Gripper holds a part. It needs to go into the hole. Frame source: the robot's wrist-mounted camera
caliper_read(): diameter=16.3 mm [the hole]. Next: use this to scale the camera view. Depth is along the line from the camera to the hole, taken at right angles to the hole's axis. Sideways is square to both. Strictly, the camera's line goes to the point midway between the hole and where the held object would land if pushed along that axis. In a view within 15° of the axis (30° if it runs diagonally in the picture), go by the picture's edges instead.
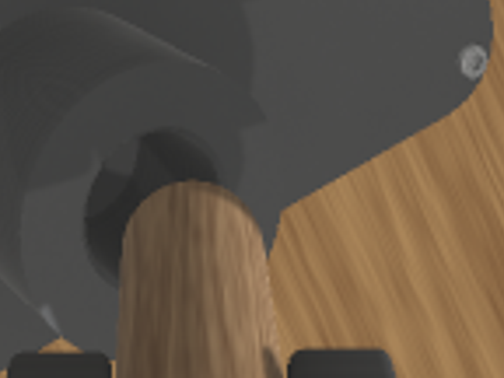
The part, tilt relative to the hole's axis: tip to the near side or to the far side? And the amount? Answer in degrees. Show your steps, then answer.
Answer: Tip at [192, 244]
20 mm back along its center line: [196, 330]
If it were straight, that would be at [297, 320]
The difference has a component of 66.0 px to the near side
At about 9.17 px/mm, that's 66.0 / 9.17 = 7.2 mm
Its back end leans asin(7.2 / 20) = 21° that way, so its tip points to the far side
Final answer: far side, 21°

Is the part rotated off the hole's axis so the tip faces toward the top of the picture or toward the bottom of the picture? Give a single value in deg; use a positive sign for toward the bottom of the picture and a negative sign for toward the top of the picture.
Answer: -17

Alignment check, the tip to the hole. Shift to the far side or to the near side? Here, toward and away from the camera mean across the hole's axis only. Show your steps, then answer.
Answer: Tip at [192, 244], hole at [156, 210]
Gap along the axis ≈ 11.0 mm
Pushed straight in, it lands at [143, 208]
Its miss has a component of 12.0 px to the near side
Scale that way ≈ 8.02 px/mm
Offset = 12.0 / 8.02 = 1.5 mm
Final answer: far side

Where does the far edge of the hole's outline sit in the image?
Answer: [208, 247]

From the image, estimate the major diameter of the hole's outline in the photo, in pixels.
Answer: 160 px

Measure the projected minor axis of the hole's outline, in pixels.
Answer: 128 px

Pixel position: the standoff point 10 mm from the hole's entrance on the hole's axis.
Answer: [201, 242]

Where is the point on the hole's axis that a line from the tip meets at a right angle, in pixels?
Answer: [206, 246]
